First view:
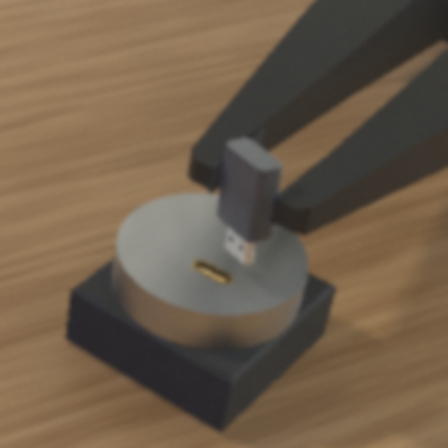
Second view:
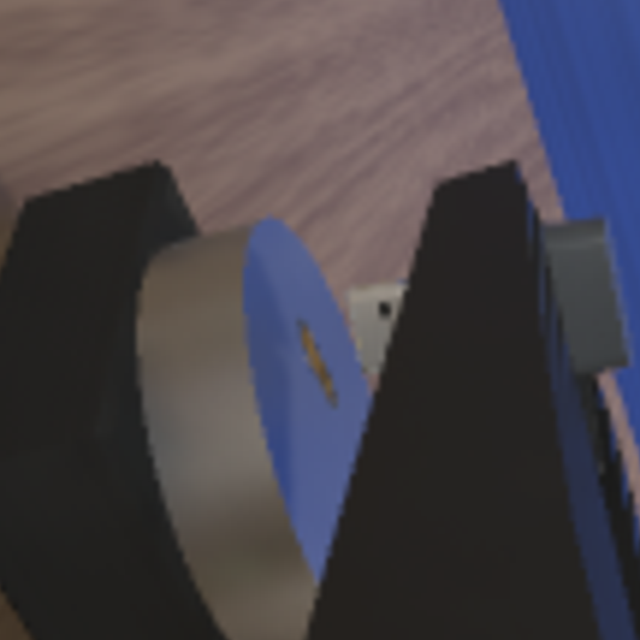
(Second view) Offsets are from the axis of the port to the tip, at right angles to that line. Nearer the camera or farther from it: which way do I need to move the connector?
Farther from it.

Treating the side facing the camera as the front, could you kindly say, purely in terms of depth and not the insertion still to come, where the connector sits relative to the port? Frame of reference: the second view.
In front of it

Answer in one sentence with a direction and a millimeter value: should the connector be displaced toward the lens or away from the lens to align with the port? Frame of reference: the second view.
It should be displaced 4.3 mm away from the lens.

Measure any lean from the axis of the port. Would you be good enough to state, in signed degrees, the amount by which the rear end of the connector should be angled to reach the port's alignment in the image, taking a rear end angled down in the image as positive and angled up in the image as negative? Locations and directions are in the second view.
-6.6°

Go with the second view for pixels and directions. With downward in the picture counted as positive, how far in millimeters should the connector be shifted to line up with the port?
+1.9 mm

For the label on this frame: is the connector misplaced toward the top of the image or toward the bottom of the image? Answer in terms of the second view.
Top
